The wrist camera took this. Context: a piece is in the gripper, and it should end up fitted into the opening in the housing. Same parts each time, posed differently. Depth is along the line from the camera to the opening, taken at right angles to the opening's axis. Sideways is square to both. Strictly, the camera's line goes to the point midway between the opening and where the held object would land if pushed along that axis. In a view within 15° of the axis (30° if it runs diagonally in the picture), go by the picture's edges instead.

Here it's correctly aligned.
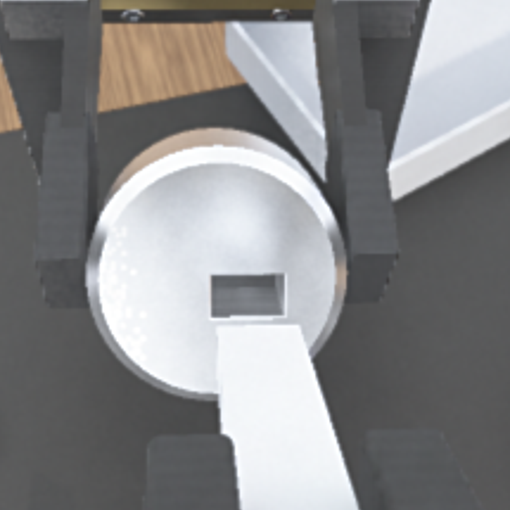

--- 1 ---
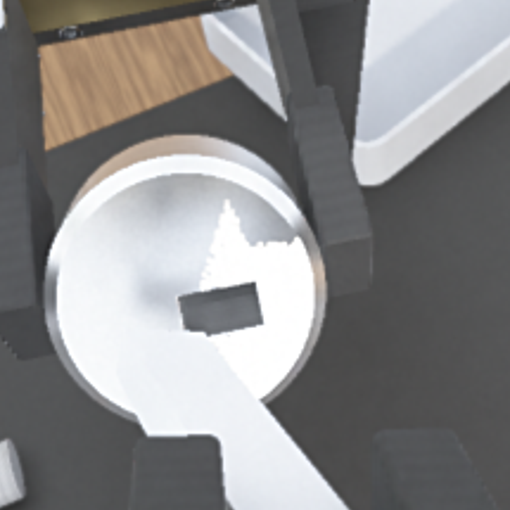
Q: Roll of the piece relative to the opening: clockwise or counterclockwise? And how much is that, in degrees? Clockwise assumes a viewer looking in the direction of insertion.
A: 21 deg clockwise
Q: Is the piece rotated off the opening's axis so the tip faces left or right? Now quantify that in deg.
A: 15 deg left

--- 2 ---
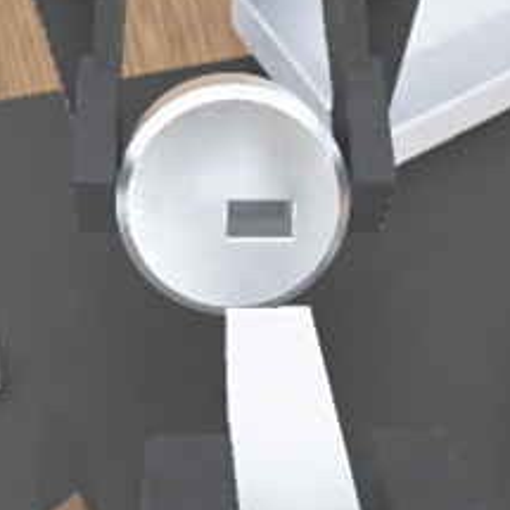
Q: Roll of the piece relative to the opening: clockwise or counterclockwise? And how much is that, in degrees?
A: 1 deg counterclockwise
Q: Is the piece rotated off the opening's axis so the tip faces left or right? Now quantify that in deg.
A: 2 deg right

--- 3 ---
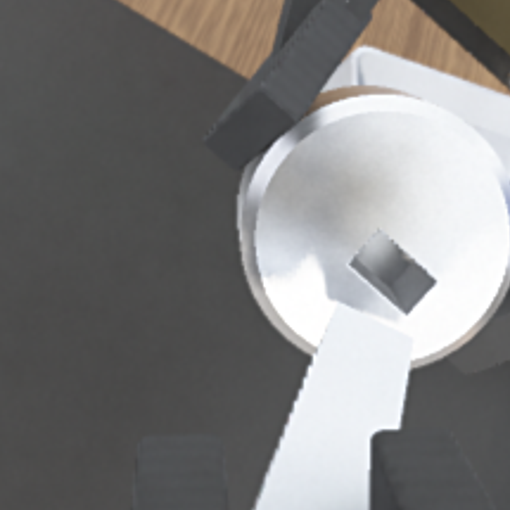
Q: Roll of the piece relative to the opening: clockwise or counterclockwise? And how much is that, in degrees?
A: 19 deg counterclockwise
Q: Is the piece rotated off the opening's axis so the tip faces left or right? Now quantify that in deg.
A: 15 deg right
